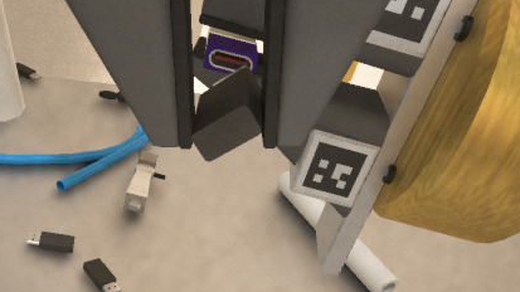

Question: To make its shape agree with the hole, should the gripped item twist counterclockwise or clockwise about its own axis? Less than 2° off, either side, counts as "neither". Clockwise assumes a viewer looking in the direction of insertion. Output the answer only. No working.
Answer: Clockwise

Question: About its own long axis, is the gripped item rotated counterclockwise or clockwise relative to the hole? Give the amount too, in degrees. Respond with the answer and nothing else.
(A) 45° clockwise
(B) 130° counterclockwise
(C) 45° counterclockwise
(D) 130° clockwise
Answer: C

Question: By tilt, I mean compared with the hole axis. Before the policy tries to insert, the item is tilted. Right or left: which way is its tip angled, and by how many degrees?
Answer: Right, 2 degrees

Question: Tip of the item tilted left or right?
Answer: Right

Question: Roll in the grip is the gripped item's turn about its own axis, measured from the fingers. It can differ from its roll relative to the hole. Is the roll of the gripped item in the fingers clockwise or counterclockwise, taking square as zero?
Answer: Counterclockwise

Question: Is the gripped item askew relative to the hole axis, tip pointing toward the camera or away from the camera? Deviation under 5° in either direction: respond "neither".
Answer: neither

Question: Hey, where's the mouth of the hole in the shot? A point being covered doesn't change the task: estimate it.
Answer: [230, 61]

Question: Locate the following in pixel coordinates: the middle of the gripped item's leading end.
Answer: [231, 80]

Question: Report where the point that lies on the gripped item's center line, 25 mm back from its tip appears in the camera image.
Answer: [225, 133]

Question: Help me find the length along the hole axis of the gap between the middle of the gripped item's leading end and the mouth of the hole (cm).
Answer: 1.20 cm

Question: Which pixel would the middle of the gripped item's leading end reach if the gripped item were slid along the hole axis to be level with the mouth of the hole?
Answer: [231, 61]
